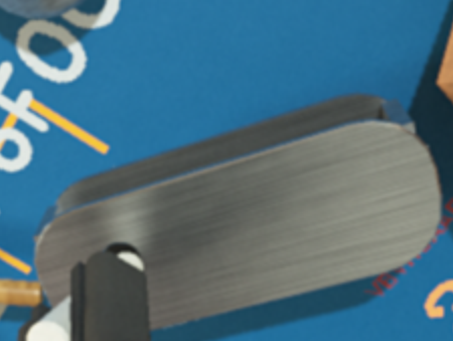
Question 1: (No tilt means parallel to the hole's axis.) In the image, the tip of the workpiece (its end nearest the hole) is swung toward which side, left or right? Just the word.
right
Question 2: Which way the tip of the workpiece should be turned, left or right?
It should be turned to the left.
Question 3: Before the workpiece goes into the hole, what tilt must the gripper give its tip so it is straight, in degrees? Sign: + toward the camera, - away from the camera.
+11°
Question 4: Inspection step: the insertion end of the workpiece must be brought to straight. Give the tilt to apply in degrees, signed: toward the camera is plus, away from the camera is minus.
11°
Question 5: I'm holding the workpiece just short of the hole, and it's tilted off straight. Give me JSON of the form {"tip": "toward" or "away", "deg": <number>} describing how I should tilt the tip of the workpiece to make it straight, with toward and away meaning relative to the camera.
{"tip": "toward", "deg": 11}
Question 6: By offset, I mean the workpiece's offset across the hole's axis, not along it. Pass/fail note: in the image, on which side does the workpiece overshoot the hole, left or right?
Right
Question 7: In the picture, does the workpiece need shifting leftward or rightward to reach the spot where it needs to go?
It needs shifting leftward.
